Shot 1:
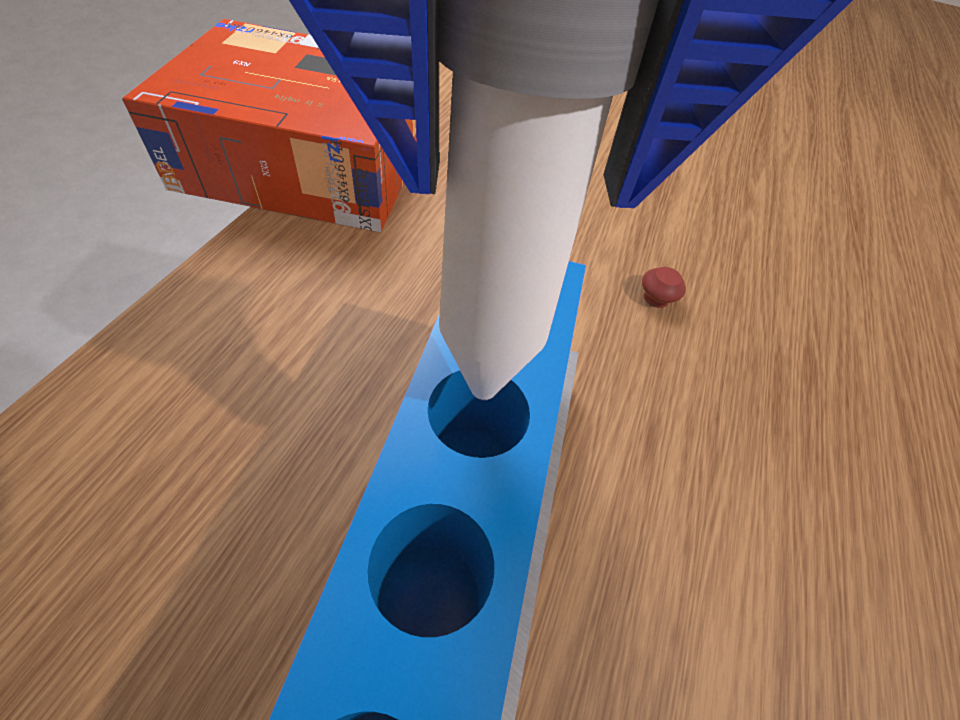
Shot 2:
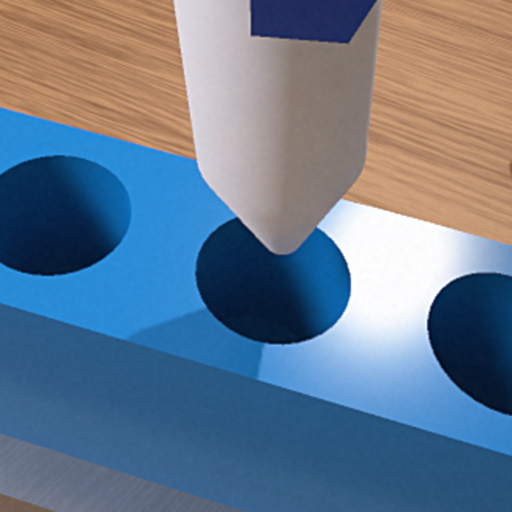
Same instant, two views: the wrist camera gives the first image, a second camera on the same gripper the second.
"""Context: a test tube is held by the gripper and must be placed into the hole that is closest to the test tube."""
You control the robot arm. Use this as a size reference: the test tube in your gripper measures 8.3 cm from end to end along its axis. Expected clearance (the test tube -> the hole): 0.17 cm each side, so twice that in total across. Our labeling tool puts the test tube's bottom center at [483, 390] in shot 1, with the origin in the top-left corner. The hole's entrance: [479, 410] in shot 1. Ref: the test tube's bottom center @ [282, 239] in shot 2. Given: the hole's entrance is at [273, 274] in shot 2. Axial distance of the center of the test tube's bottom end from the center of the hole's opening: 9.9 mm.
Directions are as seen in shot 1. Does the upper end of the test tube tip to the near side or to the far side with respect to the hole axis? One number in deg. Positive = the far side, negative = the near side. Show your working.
Bottom at [483, 390]
50 mm back along its center line: [513, 202]
If it were straight, that would be at [515, 228]
The difference has a component of 28.1 px to the far side
At about 3.69 px/mm, that's 28.1 / 3.69 = 7.6 mm
Its upper end leans asin(7.6 / 50) = 9° that way, so its bottom points to the near side
=> 9

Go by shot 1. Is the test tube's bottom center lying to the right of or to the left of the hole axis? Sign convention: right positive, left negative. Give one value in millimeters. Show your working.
Bottom at [483, 390], hole at [479, 410]
Gap along the axis ≈ 9.9 mm
Pushed straight in, it lands at [479, 410]
Its miss has a component of 0.3 px right
Scale that way ≈ 3.79 px/mm
Offset = 0.3 / 3.79 = 0.1 mm
=> 0.1
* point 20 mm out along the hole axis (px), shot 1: [487, 366]
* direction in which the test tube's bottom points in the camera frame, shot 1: [-0.10, 0.70, 0.71]
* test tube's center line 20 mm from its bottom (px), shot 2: [280, 154]
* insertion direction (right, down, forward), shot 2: [-0.09, 0.63, 0.77]
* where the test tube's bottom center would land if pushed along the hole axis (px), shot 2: [274, 273]

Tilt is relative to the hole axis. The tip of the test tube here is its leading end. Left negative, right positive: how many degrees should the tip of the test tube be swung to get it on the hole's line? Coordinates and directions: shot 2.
-9°

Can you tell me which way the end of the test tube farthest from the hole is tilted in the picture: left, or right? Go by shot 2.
Left
